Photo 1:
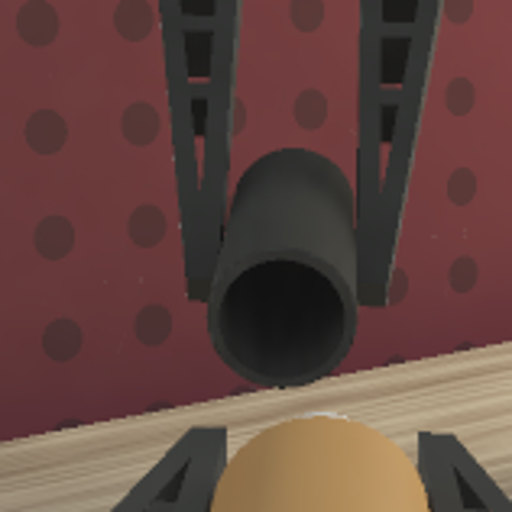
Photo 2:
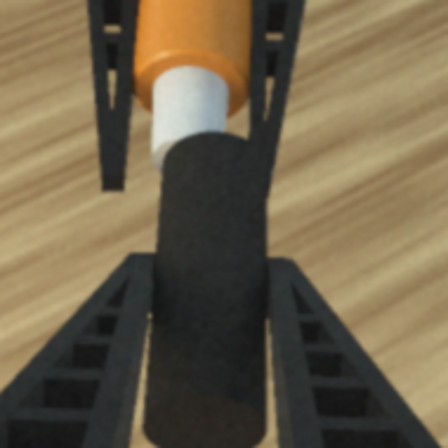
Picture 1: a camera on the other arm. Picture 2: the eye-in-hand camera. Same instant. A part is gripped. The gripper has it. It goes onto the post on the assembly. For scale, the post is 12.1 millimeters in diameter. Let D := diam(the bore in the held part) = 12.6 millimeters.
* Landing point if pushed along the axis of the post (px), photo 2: (215, 162)
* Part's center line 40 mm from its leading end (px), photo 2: (205, 408)
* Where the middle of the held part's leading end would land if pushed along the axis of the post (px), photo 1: (281, 321)

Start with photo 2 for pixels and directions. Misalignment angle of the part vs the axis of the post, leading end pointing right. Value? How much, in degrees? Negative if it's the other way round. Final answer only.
0
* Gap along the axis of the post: 1 mm

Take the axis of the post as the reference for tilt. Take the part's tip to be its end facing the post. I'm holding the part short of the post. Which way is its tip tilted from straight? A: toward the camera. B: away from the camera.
B

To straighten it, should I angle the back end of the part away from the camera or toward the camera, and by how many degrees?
Away from the camera, 5 degrees
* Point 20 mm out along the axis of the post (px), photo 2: (178, 324)
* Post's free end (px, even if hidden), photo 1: (322, 437)
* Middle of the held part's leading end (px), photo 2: (215, 166)

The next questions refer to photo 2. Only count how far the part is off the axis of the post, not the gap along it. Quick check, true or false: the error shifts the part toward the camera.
True

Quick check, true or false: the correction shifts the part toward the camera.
False
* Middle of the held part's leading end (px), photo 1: (282, 319)
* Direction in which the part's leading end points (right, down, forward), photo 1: [0.01, 0.37, -0.93]
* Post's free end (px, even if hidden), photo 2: (184, 209)
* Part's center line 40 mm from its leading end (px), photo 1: (293, 214)
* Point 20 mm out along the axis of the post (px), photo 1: (324, 384)

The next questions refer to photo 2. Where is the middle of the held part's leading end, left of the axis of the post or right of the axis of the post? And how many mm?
Right, 4 mm

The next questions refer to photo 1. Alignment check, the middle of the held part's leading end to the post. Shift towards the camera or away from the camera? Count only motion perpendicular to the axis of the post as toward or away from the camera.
Away

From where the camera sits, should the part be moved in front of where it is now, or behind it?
behind
